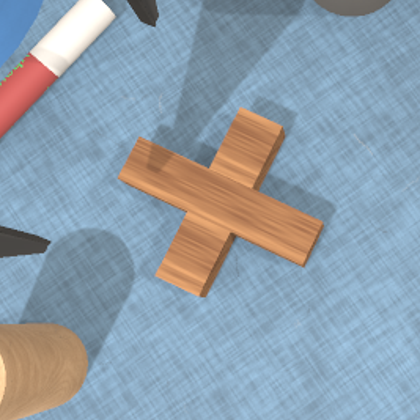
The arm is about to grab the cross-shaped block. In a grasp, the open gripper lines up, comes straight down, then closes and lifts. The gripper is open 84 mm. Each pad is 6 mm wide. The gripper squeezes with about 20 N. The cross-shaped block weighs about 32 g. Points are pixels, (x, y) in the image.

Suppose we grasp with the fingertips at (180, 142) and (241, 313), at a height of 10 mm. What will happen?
It's held firmly, and lifts cleanly.
